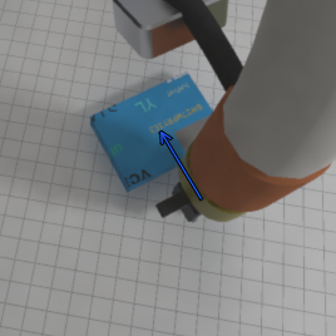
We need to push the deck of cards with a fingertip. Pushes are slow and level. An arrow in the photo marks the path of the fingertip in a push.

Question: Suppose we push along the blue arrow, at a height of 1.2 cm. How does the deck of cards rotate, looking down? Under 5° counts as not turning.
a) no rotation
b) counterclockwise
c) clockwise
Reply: a
